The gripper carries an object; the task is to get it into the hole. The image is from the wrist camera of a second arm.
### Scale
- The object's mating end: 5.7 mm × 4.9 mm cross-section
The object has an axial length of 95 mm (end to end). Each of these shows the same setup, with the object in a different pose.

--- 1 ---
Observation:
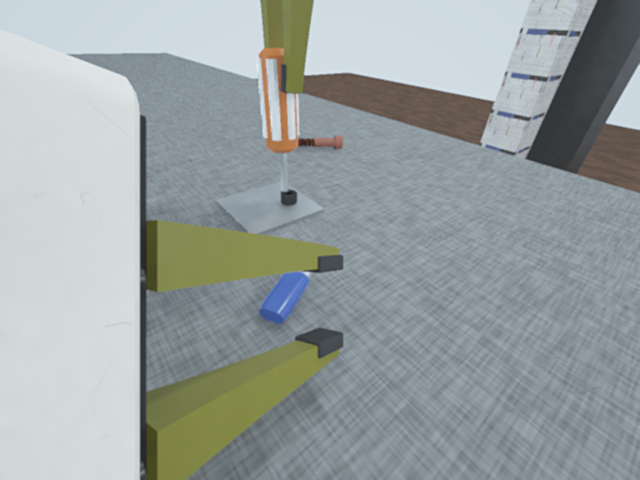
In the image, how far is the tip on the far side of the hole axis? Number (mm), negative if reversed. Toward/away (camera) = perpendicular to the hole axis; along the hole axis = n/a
2.3
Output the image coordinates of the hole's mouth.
(288,192)
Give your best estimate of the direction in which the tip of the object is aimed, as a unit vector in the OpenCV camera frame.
[-0.01, 0.83, 0.55]

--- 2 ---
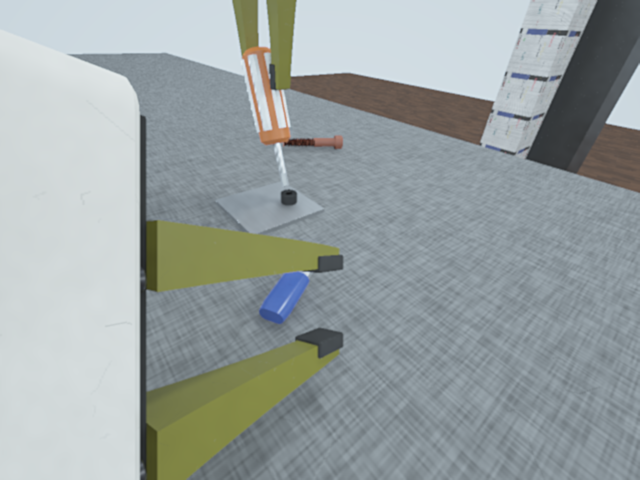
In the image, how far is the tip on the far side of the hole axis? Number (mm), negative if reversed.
5.3
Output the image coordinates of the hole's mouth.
(288,192)
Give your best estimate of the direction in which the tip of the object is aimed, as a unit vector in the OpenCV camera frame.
[0.17, 0.93, 0.31]

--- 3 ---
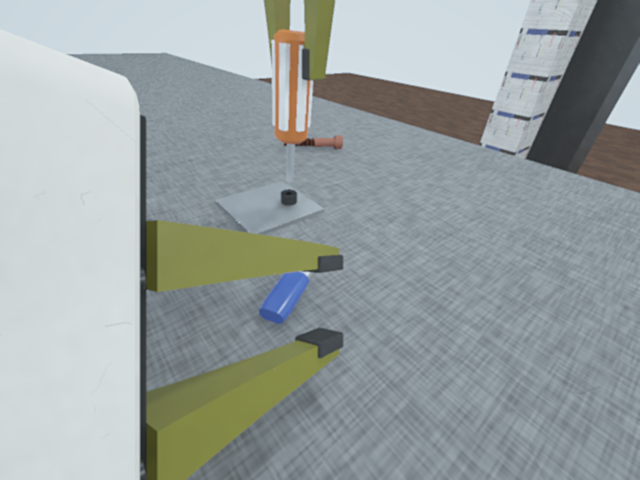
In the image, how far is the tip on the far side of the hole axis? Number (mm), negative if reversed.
-1.1
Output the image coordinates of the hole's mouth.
(288,192)
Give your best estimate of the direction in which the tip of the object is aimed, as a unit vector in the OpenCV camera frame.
[-0.09, 0.78, 0.62]

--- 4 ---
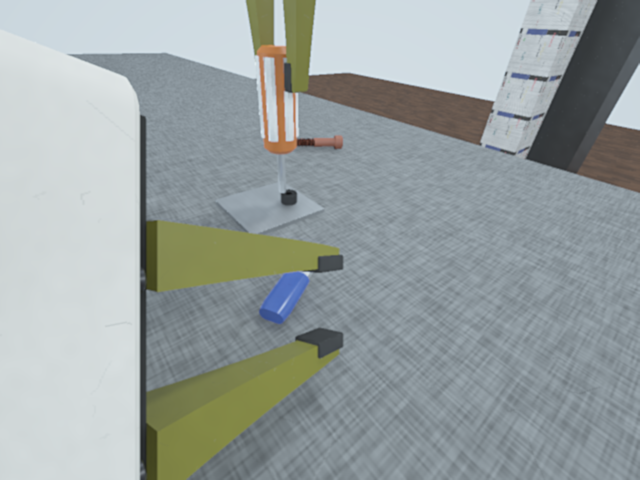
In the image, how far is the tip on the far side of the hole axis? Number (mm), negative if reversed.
-2.9
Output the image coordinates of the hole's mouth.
(288,192)
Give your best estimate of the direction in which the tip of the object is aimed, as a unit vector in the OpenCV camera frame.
[-0.03, 0.81, 0.58]

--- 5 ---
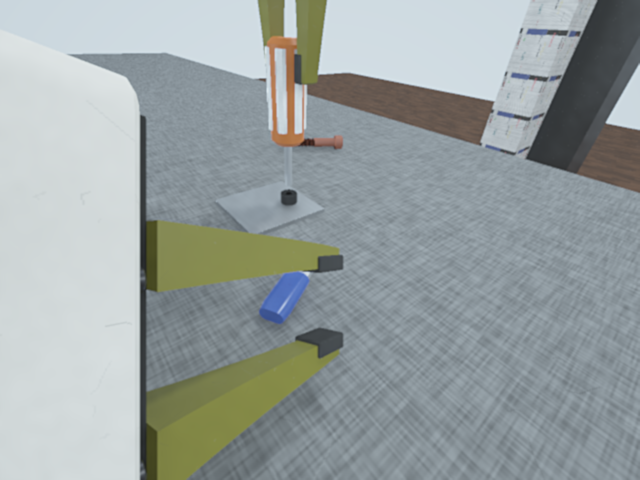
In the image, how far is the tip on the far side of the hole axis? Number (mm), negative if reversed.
-0.1
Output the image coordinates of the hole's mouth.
(288,192)
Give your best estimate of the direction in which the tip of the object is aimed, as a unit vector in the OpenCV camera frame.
[-0.04, 0.81, 0.58]

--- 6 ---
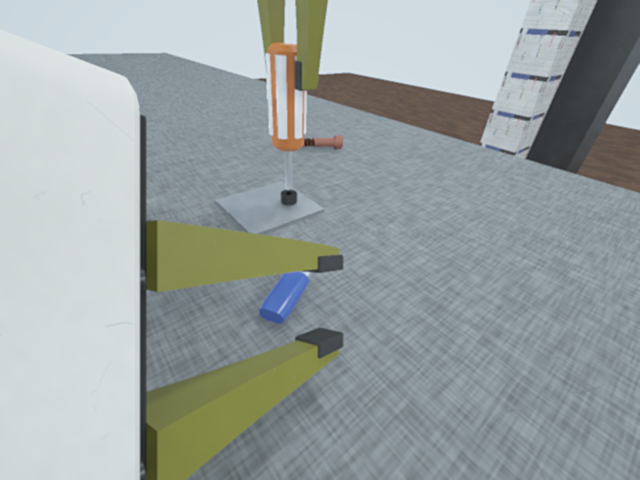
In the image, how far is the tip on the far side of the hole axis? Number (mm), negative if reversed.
0.0
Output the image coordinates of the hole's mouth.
(288,192)
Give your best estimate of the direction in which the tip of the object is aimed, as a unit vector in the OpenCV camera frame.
[-0.04, 0.81, 0.58]

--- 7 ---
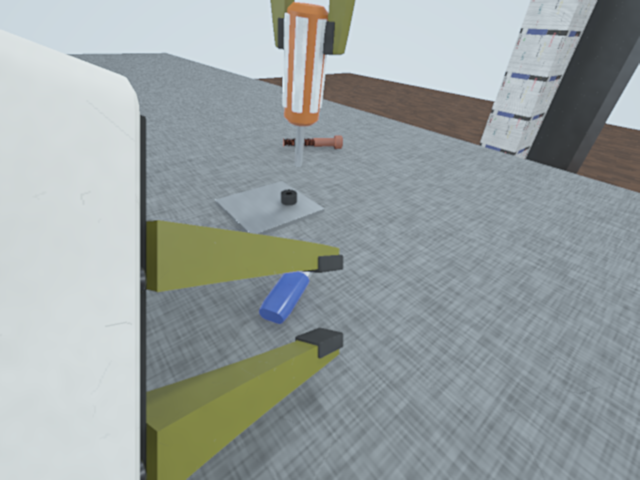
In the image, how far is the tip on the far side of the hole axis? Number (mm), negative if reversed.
-1.7
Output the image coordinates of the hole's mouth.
(288,192)
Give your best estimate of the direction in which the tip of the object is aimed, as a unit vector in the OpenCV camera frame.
[-0.11, 0.75, 0.66]

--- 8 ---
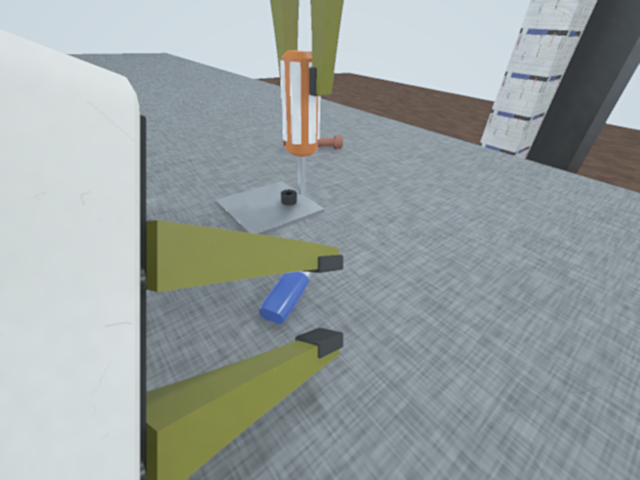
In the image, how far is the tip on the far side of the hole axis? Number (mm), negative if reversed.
-2.1
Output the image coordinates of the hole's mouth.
(288,192)
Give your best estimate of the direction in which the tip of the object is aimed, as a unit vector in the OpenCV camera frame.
[-0.02, 0.83, 0.56]
